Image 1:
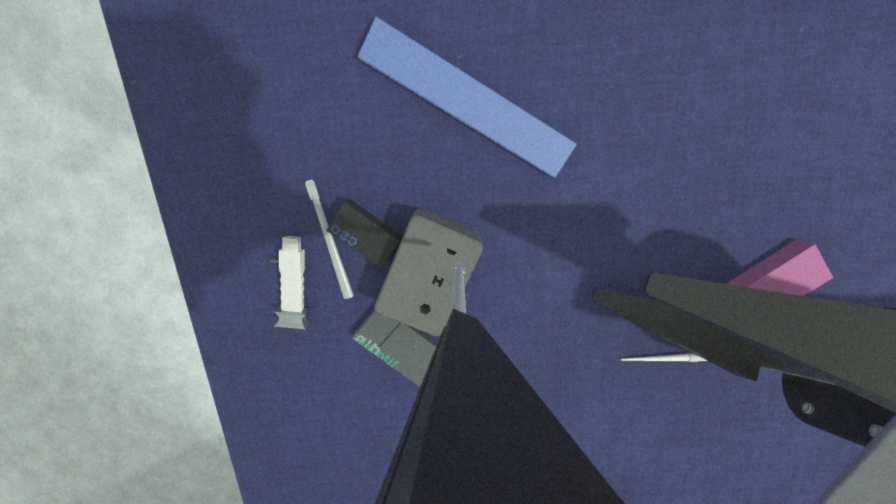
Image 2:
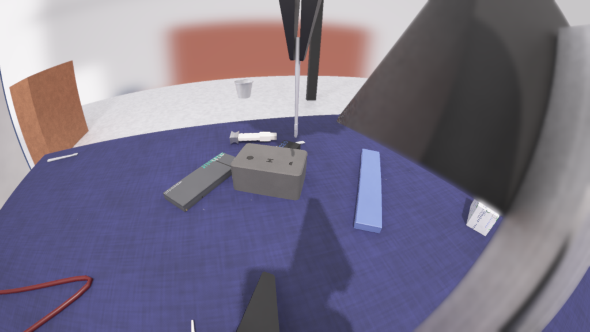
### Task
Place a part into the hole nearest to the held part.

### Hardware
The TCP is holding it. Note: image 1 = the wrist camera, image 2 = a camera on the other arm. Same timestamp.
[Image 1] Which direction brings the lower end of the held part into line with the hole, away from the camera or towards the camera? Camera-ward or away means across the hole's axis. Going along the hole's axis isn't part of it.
Away
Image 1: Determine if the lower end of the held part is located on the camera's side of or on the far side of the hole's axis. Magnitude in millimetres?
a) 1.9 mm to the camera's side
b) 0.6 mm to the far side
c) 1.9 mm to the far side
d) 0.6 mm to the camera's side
a
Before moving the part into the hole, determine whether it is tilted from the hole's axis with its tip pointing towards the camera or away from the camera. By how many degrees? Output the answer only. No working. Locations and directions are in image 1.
1° towards
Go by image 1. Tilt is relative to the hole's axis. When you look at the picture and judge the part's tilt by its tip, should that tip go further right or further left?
The tip should go further left.
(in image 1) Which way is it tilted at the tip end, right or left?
right
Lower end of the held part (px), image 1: (459, 263)
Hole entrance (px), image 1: (451, 252)
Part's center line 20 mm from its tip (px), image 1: (459, 278)
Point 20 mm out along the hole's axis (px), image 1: (451, 263)
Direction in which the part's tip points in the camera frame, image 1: [0.04, -0.29, 0.96]
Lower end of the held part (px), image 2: (295, 136)
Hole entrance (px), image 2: (290, 163)
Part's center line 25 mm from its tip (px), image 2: (296, 106)
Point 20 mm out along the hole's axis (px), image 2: (291, 142)
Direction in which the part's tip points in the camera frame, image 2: [-0.02, 0.85, 0.52]
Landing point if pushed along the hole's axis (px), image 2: (294, 165)
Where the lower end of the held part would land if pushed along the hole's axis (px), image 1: (458, 248)
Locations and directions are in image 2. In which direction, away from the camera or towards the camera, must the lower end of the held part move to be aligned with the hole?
Away
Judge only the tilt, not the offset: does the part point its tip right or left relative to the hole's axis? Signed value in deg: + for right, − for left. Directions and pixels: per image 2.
2
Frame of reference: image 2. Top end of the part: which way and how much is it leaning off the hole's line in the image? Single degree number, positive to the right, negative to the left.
-2°
